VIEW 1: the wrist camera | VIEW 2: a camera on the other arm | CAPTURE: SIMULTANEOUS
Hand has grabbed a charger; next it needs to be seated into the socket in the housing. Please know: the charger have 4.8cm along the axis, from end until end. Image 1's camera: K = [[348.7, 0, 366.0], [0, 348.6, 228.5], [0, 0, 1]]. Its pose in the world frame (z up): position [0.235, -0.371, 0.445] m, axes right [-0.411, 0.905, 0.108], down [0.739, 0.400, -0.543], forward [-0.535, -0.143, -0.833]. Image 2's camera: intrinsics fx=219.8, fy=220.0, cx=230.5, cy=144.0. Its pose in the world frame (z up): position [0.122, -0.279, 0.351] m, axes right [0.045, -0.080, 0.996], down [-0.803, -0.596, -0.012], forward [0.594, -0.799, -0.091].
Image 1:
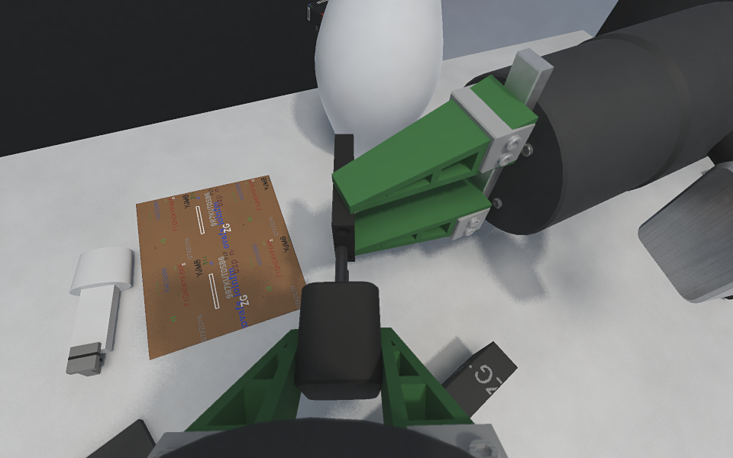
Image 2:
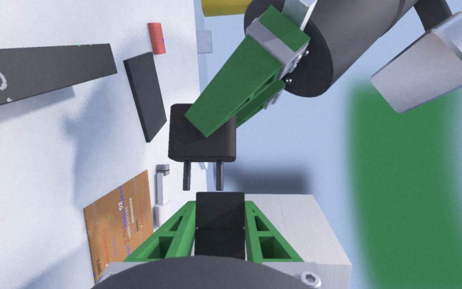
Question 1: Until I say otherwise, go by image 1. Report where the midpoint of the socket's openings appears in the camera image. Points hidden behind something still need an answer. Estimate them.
[344, 245]
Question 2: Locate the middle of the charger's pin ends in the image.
[342, 259]
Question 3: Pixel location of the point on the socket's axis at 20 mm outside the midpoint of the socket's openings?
[343, 296]
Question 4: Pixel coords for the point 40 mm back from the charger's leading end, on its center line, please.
[341, 366]
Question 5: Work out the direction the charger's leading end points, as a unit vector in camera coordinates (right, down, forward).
[-0.02, -0.84, 0.54]
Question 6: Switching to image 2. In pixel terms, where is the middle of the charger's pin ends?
[203, 190]
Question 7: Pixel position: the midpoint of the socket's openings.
[220, 191]
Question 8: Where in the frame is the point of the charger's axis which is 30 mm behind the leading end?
[204, 139]
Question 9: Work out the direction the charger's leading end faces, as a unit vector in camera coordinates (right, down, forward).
[0.00, 0.98, -0.19]
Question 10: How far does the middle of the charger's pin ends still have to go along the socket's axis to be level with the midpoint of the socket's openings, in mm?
0.7 mm
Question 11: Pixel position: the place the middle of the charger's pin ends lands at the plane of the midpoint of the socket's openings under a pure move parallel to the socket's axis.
[202, 191]
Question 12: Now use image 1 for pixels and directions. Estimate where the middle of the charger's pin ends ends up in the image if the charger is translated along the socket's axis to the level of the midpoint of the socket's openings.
[342, 258]
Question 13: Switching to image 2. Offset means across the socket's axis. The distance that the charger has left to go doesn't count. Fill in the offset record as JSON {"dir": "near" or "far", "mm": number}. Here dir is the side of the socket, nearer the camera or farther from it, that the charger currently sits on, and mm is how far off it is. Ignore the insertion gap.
{"dir": "far", "mm": 1.8}
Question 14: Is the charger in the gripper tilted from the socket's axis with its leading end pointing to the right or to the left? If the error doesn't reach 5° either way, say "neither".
neither
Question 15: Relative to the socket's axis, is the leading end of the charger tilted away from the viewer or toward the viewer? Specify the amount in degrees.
0°
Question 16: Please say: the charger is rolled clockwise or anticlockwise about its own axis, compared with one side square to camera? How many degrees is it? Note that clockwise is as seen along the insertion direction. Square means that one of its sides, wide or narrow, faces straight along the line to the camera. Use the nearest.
clockwise, 7°
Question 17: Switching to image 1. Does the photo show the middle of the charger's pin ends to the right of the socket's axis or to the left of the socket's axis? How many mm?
left, 0.5 mm
